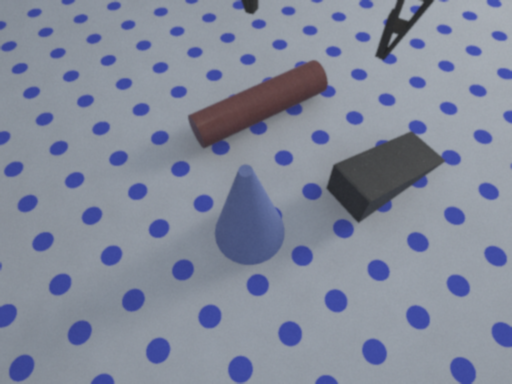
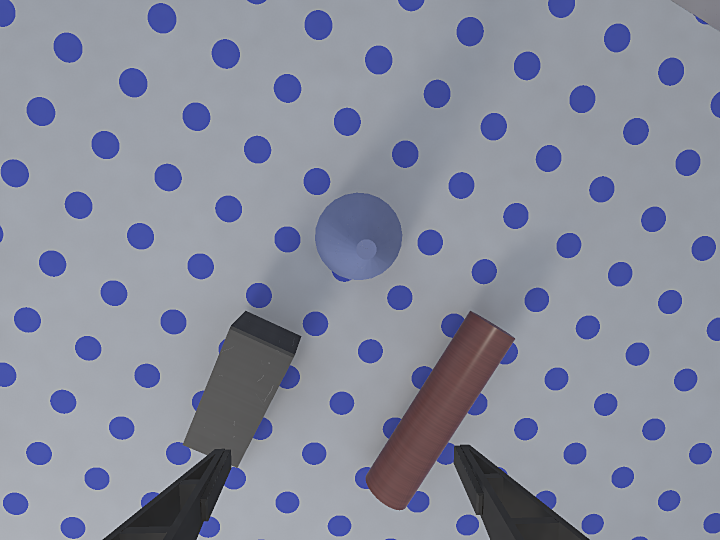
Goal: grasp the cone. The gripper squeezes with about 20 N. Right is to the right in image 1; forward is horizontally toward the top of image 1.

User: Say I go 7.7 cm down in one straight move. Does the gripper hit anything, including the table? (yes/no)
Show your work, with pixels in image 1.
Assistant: Path of the gripper's tip: (313, 31) to (300, 129)
Height above the table: 14.7 cm to 7.0 cm
Nothing is in the way.
Answer: no
